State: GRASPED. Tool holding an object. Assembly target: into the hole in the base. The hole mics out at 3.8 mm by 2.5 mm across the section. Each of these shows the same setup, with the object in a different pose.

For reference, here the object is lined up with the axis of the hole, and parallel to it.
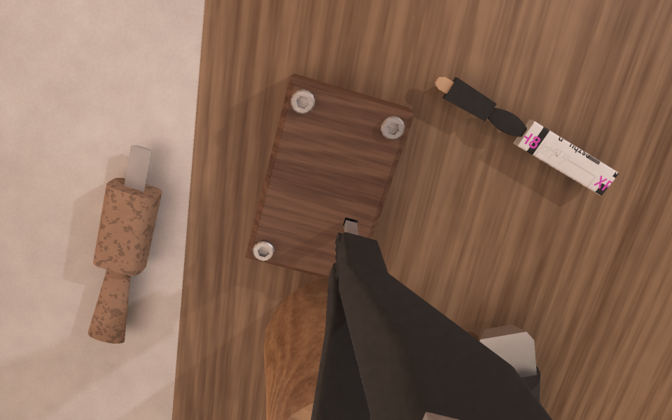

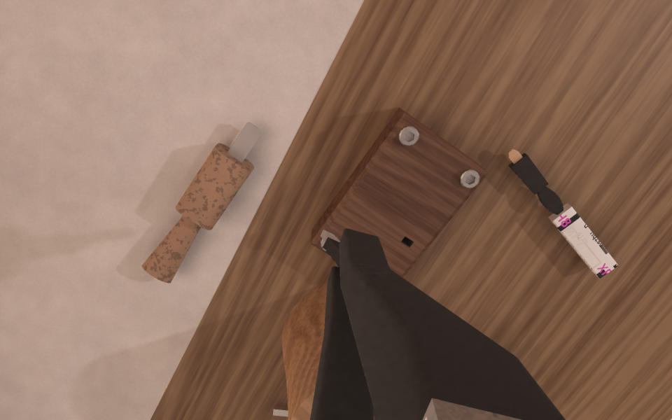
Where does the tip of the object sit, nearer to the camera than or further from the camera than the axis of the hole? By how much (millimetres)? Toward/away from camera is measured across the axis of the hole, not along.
nearer, 19.5 mm
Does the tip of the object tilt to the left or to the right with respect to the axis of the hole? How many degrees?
left, 17°
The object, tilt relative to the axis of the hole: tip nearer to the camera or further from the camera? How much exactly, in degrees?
further, 2°
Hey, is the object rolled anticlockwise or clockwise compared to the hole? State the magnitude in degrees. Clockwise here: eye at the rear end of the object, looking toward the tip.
anticlockwise, 5°
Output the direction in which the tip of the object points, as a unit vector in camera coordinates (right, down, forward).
[-0.27, -0.23, 0.93]

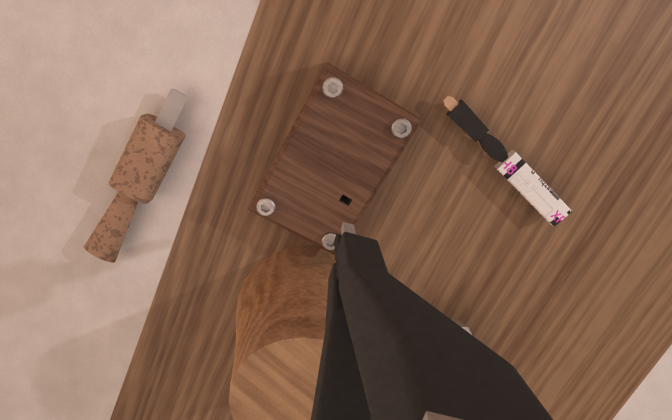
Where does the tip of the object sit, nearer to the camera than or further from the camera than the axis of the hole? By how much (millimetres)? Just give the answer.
further, 0.1 mm
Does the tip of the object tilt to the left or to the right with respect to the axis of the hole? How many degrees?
left, 2°
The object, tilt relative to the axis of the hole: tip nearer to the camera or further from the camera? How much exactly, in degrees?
further, 1°
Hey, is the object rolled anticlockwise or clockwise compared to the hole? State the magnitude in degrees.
anticlockwise, 14°
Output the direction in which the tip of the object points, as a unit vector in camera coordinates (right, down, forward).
[-0.04, -0.31, 0.95]

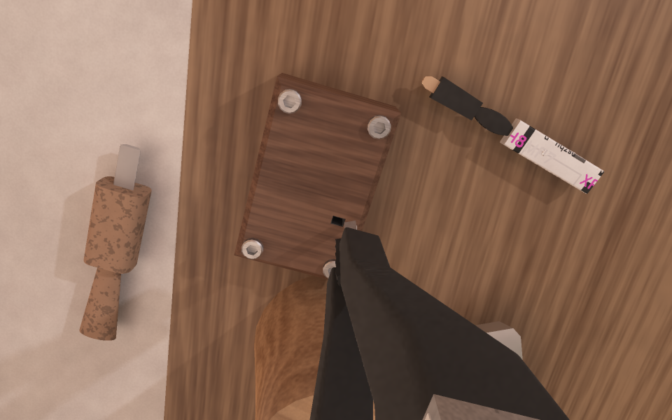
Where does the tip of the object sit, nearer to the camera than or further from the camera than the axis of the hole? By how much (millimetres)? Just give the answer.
further, 0.3 mm
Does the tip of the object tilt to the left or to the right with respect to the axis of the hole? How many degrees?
0°
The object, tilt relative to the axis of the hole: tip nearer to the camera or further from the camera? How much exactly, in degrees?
further, 1°
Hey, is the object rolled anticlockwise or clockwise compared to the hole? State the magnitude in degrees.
anticlockwise, 27°
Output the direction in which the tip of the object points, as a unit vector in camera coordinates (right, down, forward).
[0.00, -0.33, 0.95]

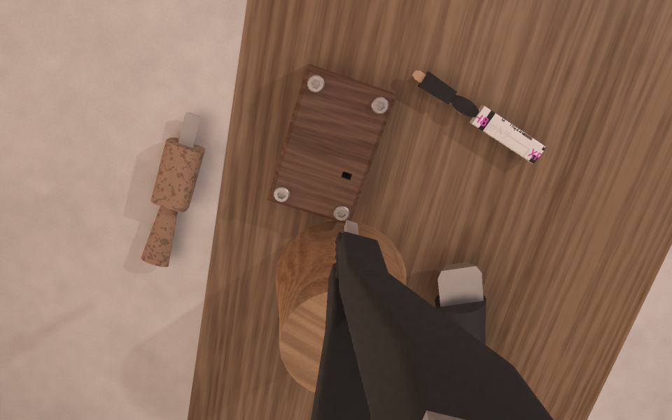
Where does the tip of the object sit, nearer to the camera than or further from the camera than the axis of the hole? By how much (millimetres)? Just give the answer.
0.0 mm
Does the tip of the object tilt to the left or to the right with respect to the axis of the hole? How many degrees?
0°
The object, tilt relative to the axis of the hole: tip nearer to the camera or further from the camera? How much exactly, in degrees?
0°
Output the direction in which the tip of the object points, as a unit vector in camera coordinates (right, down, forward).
[0.00, -0.33, 0.95]

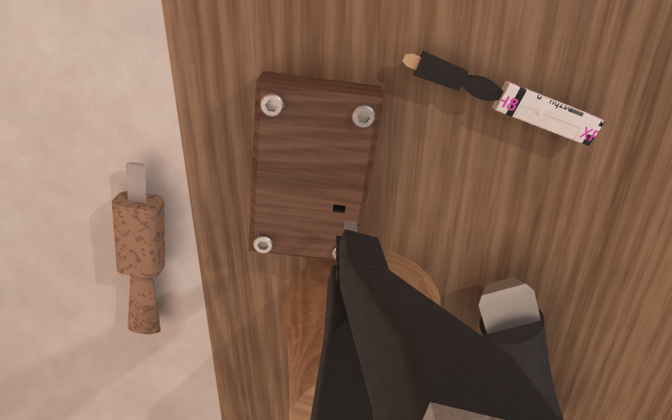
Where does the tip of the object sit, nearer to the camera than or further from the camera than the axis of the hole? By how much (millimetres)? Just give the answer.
further, 0.6 mm
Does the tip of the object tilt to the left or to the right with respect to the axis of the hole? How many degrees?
left, 1°
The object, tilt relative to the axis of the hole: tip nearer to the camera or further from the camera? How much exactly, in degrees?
further, 9°
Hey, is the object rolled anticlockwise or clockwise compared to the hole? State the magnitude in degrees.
anticlockwise, 5°
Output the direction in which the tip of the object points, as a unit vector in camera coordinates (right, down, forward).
[0.00, -0.33, 0.95]

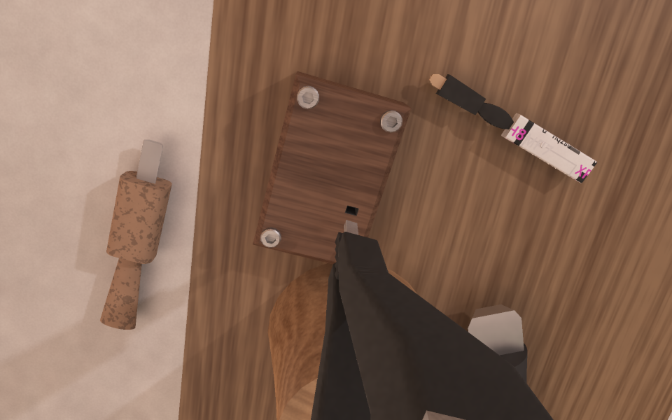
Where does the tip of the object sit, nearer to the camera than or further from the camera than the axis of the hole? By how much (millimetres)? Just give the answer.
nearer, 0.3 mm
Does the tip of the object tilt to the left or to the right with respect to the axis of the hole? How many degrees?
right, 2°
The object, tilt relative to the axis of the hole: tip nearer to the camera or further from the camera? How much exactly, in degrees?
further, 1°
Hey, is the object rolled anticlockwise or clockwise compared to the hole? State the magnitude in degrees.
clockwise, 2°
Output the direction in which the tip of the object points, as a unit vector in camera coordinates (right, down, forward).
[0.00, -0.33, 0.95]

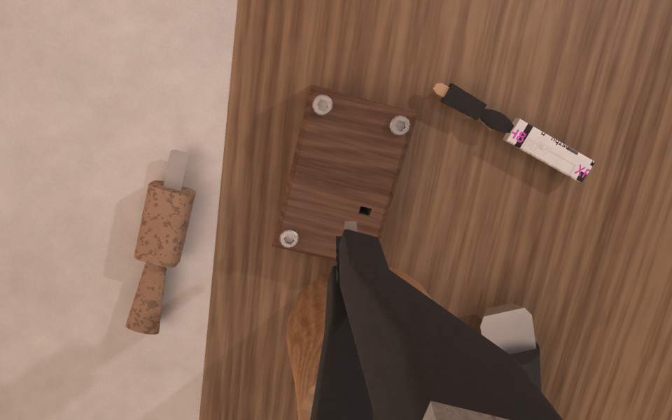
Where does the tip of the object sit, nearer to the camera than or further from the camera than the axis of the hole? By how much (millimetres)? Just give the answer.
nearer, 3.3 mm
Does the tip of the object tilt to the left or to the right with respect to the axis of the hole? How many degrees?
right, 3°
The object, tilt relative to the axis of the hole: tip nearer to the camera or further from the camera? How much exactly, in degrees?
nearer, 4°
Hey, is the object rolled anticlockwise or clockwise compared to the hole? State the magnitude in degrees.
anticlockwise, 14°
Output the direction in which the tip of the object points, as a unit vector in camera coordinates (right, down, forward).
[0.00, -0.33, 0.95]
